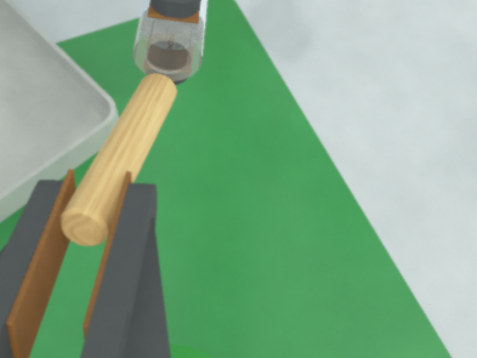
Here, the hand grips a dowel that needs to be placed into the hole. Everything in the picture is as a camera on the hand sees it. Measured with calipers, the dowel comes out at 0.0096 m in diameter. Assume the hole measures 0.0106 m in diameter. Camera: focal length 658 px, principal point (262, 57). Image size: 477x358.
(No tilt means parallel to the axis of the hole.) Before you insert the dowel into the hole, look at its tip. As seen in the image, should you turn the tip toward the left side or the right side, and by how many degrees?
The left side, 11 degrees

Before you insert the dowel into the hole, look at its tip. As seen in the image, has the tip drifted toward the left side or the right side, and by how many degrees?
The right side, 11 degrees

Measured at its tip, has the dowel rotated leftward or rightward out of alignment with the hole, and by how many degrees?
Rightward, 11°

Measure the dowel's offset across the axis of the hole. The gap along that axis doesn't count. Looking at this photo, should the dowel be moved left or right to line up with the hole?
It should be moved right.

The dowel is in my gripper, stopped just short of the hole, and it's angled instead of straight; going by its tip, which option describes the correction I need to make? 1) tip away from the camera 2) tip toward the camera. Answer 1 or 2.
2

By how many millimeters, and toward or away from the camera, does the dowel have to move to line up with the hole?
10.1 mm toward the camera.
